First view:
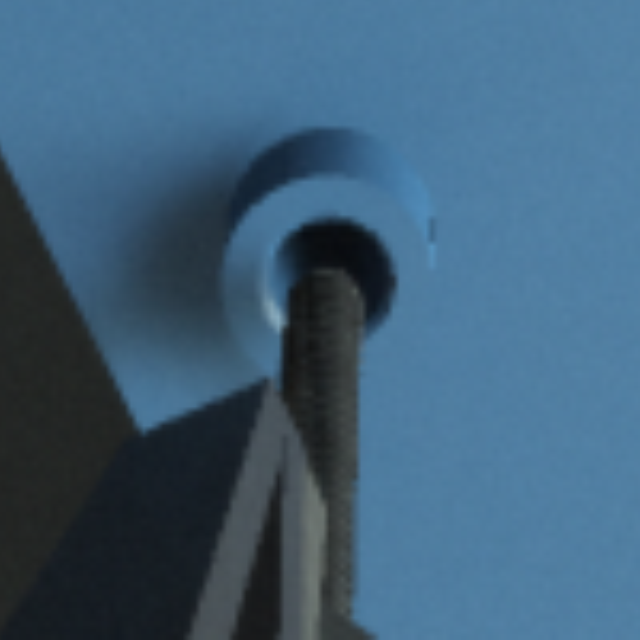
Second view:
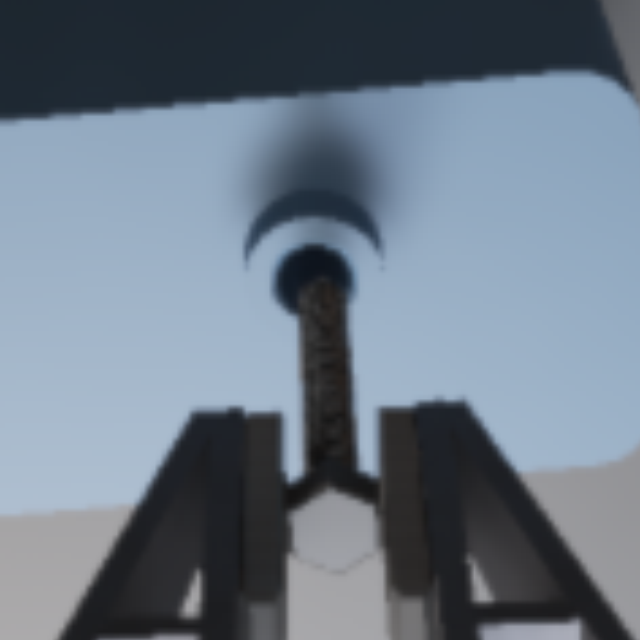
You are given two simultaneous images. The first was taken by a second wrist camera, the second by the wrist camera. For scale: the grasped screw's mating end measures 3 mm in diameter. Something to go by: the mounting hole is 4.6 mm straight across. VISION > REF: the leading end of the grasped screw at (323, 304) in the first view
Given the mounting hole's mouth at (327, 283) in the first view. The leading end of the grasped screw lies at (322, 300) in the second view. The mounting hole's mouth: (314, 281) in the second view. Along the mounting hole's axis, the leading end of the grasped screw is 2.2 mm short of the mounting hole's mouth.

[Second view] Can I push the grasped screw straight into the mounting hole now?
Yes. It's lined up and straight, so push it straight in.
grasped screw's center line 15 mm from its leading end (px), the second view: (330, 443)
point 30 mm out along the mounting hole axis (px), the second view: (324, 594)
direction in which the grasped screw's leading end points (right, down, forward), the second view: [-0.01, -0.29, 0.96]
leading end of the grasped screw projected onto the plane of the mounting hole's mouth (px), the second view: (322, 282)
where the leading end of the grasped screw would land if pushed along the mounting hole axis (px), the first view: (325, 272)
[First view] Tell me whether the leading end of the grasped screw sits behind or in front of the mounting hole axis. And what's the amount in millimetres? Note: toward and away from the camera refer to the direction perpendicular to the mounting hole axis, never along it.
0.4 mm in front
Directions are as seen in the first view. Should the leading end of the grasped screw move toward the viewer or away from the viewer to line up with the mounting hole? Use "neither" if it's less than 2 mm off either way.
neither
